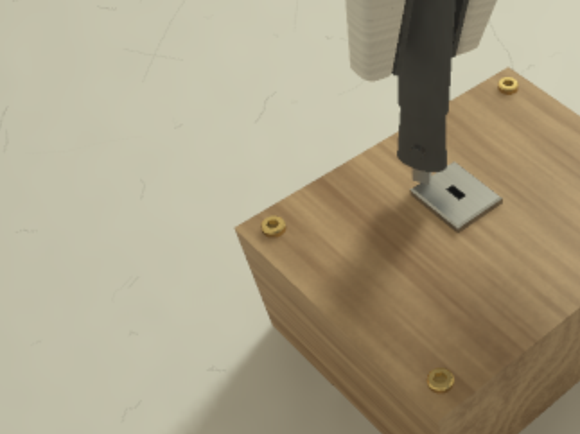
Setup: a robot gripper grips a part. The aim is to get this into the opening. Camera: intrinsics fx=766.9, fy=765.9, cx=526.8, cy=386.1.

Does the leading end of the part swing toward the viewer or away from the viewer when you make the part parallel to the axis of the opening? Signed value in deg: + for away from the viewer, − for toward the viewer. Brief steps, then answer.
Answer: If it were straight, the part would be seen about 46° from end-on
It's seen about 43° from end-on
Its top leans 46 - 43 = 3° toward the viewer, so its leading end points away from the viewer
Final answer: -3
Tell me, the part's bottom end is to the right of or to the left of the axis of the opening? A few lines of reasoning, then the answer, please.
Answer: Leading end at (421, 180), opening at (456, 192)
Gap along the axis ≈ 0.3 mm
Pushed straight in, it lands at (421, 181)
Its miss has a component of 33.7 px to the left
Scale that way ≈ 4.94 px/mm
Offset = 33.7 / 4.94 = 6.8 mm
Final answer: left
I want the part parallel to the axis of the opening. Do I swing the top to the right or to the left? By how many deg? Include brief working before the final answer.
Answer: Leading end at (421, 180)
30 mm back along its center line: (424, 55)
If it were straight, that would be at (410, 48)
The difference has a component of 13.6 px to the right
At about 5.92 px/mm, that's 13.6 / 5.92 = 2.3 mm
Its top leans asin(2.3 / 30) = 4° that way, so its leading end points to the left
Final answer: left, 4°
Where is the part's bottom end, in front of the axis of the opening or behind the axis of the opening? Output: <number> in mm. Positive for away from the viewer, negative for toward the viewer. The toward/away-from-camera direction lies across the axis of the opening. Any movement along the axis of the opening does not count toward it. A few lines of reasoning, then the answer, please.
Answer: Leading end at (421, 180), opening at (456, 192)
Gap along the axis ≈ 0.3 mm
Pushed straight in, it lands at (421, 181)
Its miss has a component of 12.4 px away from the viewer
Scale that way ≈ 3.53 px/mm
Offset = 12.4 / 3.53 = 3.5 mm
Final answer: 3.5
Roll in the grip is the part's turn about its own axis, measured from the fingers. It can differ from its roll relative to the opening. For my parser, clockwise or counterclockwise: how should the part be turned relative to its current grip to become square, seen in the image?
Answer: clockwise
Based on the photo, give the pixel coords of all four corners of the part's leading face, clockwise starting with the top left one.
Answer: (414, 174), (431, 179), (429, 185), (411, 180)
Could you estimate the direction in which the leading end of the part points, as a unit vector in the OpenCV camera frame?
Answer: [-0.14, 0.47, 0.87]
